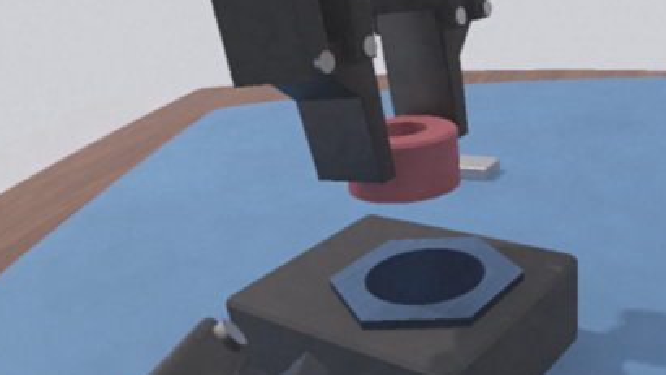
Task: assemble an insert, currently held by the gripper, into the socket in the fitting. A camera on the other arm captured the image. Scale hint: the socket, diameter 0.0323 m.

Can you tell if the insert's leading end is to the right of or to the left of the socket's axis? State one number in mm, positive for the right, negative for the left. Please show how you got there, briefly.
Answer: Leading end at (404, 183), socket at (424, 274)
Gap along the axis ≈ 23.3 mm
Pushed straight in, it lands at (414, 263)
Its miss has a component of 8.9 px to the left
Scale that way ≈ 3.71 px/mm
Offset = 8.9 / 3.71 = 2.4 mm
=> -2.4

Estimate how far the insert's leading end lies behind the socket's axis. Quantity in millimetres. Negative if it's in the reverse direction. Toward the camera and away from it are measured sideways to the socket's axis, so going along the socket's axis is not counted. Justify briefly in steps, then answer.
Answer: Leading end at (404, 183), socket at (424, 274)
Gap along the axis ≈ 23.3 mm
Pushed straight in, it lands at (414, 263)
Its miss has a component of 12.3 px away from the viewer
Scale that way ≈ 1.67 px/mm
Offset = 12.3 / 1.67 = 7.4 mm
=> 7.4

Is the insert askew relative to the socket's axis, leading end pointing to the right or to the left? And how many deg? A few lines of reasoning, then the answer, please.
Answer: Leading end at (404, 183)
10 mm back along its center line: (400, 147)
If it were straight, that would be at (399, 147)
The difference has a component of 1.3 px to the right
At about 3.92 px/mm, that's 1.3 / 3.92 = 0.3 mm
Its upper end leans asin(0.3 / 10) = 2° that way, so its leading end points to the left
=> left, 2 degrees
